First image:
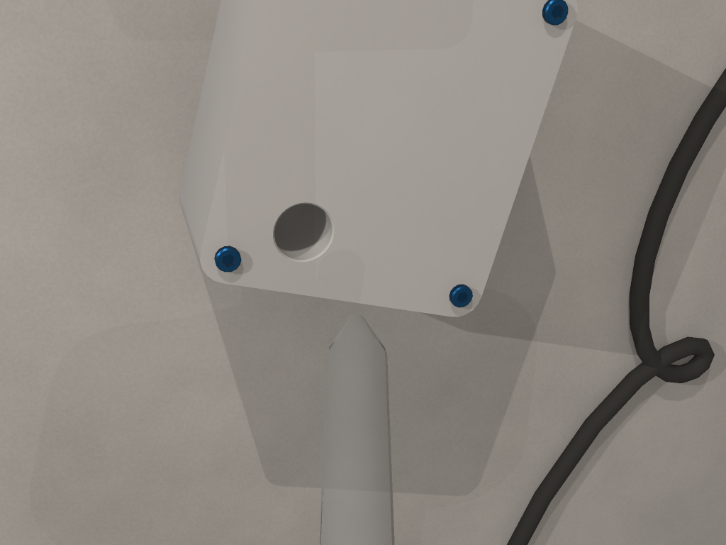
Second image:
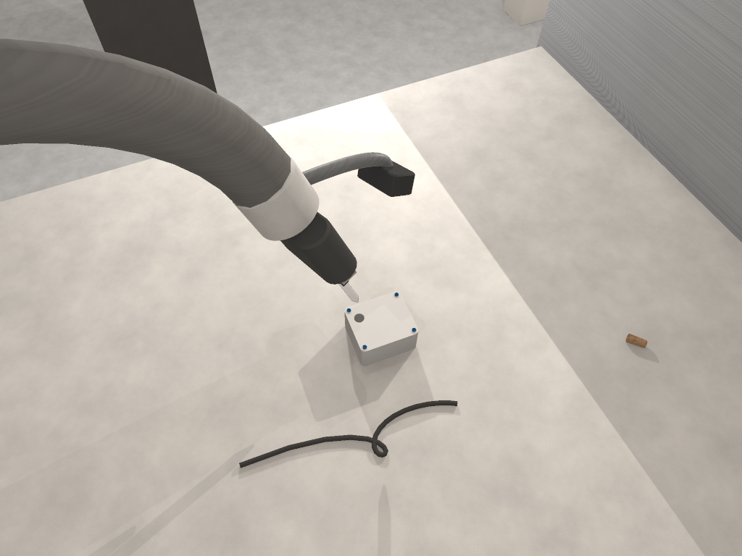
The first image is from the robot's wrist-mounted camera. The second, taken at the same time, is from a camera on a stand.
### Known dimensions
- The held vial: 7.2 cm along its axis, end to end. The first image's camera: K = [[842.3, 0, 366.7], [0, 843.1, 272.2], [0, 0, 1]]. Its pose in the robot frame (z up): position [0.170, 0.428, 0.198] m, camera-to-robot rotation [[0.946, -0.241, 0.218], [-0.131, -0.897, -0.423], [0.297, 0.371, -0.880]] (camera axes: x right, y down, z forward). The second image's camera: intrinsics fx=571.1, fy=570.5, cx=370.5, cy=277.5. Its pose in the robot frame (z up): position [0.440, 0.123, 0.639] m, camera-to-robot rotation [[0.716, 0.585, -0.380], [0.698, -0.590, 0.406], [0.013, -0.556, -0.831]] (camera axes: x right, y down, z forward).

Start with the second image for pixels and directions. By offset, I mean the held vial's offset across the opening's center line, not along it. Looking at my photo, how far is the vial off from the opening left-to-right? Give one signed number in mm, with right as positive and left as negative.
-1.4 mm
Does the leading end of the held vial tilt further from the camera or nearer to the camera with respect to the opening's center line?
Nearer
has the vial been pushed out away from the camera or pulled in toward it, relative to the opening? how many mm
pulled in toward the camera, 0.6 mm
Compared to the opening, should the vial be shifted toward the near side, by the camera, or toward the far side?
Toward the far side, 0.6 mm.
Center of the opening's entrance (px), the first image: (303, 232)
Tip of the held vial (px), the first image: (356, 319)
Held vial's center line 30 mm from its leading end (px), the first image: (356, 469)
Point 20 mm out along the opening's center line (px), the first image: (329, 268)
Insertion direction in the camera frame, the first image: [-0.30, -0.37, 0.88]
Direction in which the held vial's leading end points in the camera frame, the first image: [-0.01, -0.64, 0.77]
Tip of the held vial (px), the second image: (357, 301)
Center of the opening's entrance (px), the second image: (359, 318)
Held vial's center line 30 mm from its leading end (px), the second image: (346, 287)
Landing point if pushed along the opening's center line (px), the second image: (358, 318)
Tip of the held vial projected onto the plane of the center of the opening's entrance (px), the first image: (302, 239)
